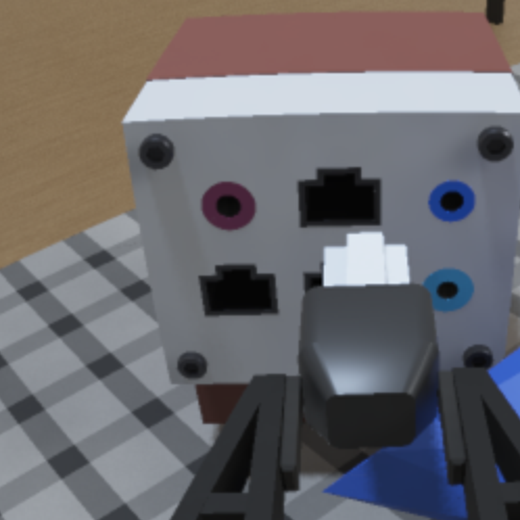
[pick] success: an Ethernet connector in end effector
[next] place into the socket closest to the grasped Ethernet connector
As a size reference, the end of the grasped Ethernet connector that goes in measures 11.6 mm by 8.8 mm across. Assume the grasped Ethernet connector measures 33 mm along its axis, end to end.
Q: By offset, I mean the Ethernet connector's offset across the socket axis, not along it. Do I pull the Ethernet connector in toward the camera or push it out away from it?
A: Push it out away from the camera, 3.1 mm.
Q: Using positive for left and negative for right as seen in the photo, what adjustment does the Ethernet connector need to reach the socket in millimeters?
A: +4.2 mm
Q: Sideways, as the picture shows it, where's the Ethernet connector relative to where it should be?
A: Too far right
